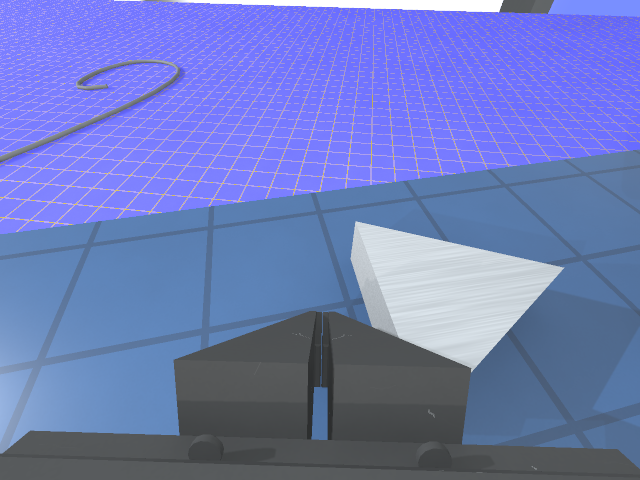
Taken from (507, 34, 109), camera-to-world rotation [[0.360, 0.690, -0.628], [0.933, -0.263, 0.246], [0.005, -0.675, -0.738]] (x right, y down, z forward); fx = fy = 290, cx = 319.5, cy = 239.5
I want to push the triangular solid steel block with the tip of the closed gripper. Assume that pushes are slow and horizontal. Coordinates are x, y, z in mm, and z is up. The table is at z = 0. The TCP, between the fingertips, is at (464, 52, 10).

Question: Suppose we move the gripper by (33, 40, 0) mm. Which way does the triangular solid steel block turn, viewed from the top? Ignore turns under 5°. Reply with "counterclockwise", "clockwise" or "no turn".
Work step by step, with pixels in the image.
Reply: The push goes from (322, 329) to (475, 379).
In the image, it goes mostly right.
The center of mass is at (436, 304).
The push's line passes below the center of mass.
Pushing right, below the center of mass, turns it counterclockwise.
Answer: counterclockwise
